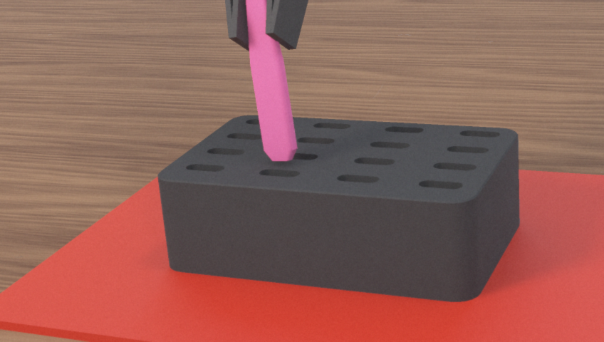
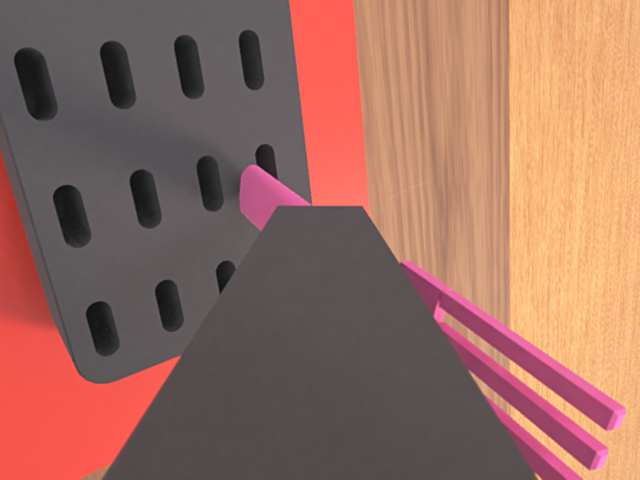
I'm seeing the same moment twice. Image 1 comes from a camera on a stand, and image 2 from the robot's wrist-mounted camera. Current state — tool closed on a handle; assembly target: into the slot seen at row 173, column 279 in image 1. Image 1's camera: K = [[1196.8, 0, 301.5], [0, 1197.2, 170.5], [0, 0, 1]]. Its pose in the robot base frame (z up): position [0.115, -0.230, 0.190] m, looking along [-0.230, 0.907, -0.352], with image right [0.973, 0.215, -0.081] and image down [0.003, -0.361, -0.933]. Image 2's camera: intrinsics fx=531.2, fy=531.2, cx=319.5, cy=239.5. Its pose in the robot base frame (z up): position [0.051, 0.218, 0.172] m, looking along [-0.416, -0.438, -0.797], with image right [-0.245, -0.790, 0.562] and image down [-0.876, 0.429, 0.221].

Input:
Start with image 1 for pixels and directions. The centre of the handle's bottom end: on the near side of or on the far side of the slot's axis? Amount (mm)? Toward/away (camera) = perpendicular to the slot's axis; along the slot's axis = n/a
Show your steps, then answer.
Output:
Image 1: leading end at (282, 160), slot at (279, 173)
Image 2: leading end at (245, 186), slot at (267, 170)
Let g be the gap along the axis, d the offset away from image 1's camera, and s the offset to the right in image 1
s ≈ 1.4 mm
In image 1 it looks 4.6 mm out along the axis: 0.94 g + 0.35 d = 4.6
In image 2 it looks -4.9 mm out along the axis: 0.49 g - 0.57 d - 0.66 s = -4.9
Solving: g = 1.7 mm, d = 8.5 mm
So: 8.5 mm to the far side

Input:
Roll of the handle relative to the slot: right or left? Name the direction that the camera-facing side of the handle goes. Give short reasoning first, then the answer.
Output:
Across its leading end, its midline runs from (273, 160) to (291, 159)
Matched to the slot, that would run from (271, 160) to (292, 159)
So it's rolled about 12° left
So: Left

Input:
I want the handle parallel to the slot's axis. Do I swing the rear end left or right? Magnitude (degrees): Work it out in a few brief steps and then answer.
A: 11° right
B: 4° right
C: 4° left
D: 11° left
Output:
Leading end at (282, 160)
50 mm back along its center line: (260, 23)
If it were straight, that would be at (269, 25)
The difference has a component of 9.0 px left
At about 2.84 px/mm, that's 9.0 / 2.84 = 3.2 mm
Its rear end leans asin(3.2 / 50) = 4° that way, so its leading end points right
So: B

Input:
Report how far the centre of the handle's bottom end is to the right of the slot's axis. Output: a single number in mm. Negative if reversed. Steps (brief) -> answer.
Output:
Leading end at (282, 160), slot at (279, 173)
Gap along the axis ≈ 1.8 mm
Pushed straight in, it lands at (282, 164)
Its miss has a component of 3.9 px right
Scale that way ≈ 2.78 px/mm
Offset = 3.9 / 2.78 = 1.4 mm
So: 1.4

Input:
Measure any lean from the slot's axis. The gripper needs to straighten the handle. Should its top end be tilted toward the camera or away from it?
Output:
toward

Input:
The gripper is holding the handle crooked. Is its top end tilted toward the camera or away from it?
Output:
away

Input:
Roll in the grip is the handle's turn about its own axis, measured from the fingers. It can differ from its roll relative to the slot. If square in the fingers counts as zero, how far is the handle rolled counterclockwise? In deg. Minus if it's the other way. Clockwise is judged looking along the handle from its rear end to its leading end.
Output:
-10
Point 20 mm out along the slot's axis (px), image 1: (274, 119)
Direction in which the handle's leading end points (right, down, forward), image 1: [0.15, 0.97, 0.18]
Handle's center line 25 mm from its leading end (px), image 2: (282, 217)
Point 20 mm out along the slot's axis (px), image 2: (305, 180)
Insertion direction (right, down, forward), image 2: [-0.56, -0.22, 0.80]
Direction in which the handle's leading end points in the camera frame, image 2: [-0.46, -0.38, 0.81]
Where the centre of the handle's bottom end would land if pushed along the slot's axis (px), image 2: (242, 185)
